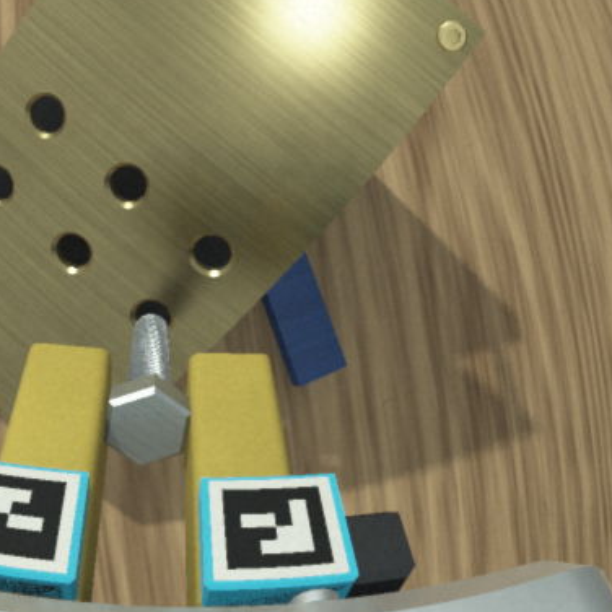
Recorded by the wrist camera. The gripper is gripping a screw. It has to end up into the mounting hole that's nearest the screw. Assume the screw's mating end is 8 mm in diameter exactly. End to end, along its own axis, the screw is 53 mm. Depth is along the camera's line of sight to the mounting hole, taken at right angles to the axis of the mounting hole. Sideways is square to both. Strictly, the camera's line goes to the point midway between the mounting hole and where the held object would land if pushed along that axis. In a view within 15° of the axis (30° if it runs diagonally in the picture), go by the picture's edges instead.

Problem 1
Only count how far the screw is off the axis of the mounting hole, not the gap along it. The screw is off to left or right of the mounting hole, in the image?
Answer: Right

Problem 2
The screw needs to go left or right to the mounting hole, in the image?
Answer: Left

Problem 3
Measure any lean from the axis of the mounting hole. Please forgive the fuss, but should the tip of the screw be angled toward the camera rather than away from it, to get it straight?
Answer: Yes

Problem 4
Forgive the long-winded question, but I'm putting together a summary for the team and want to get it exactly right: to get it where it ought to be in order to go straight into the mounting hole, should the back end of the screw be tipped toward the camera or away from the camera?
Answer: Away

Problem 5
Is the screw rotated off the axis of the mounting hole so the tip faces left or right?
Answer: left

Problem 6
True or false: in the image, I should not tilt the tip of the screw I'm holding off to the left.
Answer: True

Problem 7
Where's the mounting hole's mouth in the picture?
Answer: [151, 318]

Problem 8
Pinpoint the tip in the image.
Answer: [151, 329]

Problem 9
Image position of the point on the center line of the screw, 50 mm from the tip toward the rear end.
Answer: [147, 421]

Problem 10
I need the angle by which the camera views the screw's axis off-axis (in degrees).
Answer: 17°

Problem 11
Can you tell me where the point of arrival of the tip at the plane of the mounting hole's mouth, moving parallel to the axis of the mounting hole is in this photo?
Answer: [156, 320]

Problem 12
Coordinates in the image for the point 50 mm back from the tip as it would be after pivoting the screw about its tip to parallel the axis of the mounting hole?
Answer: [74, 461]

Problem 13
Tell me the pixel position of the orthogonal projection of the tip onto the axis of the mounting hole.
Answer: [146, 327]
